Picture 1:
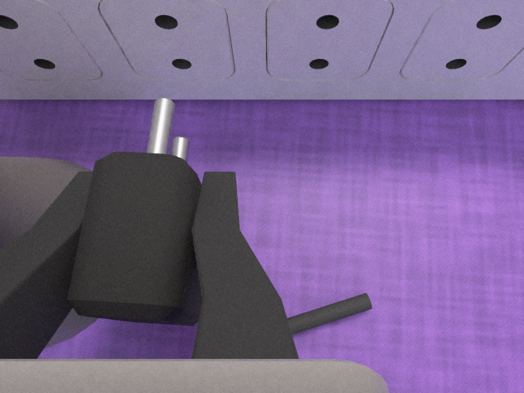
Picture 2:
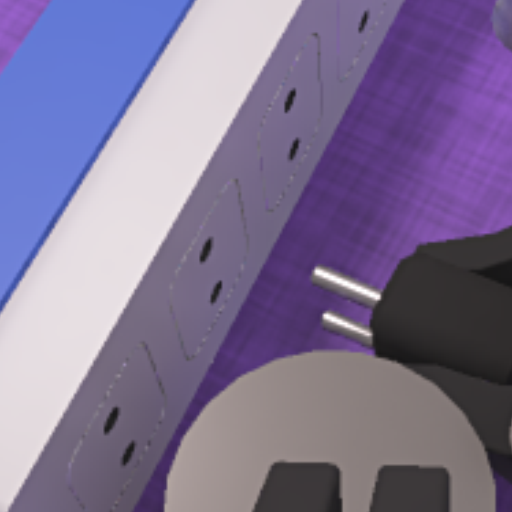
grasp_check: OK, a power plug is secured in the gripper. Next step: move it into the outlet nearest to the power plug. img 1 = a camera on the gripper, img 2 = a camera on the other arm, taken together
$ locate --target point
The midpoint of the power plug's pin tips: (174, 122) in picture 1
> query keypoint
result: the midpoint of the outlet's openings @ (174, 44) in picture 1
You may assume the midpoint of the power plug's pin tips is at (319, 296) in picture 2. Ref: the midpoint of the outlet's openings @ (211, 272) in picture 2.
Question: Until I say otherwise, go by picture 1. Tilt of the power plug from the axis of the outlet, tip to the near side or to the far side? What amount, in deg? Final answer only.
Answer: 4° to the far side
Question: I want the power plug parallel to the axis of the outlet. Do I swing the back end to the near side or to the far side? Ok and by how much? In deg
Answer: 4° to the far side
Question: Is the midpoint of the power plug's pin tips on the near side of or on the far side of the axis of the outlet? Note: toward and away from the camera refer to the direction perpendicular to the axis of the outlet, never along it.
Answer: Near side
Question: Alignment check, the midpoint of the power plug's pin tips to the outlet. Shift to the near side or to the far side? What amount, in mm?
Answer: 4.6 mm to the far side
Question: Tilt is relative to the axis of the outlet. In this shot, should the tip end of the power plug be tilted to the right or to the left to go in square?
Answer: It should be tilted to the left.
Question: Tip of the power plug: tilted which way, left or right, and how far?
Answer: 4° to the right
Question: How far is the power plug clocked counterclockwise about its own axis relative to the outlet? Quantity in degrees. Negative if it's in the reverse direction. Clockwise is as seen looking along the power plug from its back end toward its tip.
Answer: 0
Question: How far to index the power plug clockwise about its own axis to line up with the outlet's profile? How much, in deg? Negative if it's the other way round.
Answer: 0
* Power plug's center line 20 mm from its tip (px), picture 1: (163, 199)
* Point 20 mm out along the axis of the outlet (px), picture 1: (170, 114)
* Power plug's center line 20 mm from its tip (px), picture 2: (408, 334)
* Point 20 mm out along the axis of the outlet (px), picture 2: (298, 307)
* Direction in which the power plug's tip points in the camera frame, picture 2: [-0.89, -0.37, 0.27]
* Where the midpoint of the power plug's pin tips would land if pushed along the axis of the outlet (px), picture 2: (213, 254)
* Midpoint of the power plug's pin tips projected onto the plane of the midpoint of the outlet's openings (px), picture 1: (179, 35)
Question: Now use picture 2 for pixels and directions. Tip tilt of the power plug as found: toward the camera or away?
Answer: As found, the tip is tilted 5° away from the camera.
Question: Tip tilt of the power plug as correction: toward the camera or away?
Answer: As correction, the tip should be tilted 5° toward the camera.
